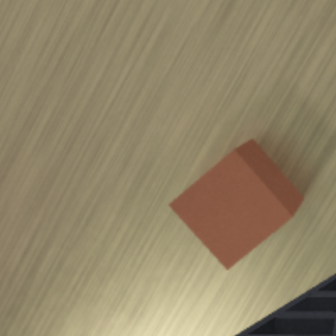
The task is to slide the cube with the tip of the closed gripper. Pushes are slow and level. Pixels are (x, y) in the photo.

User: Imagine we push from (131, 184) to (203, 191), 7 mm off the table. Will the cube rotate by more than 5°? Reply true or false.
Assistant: false
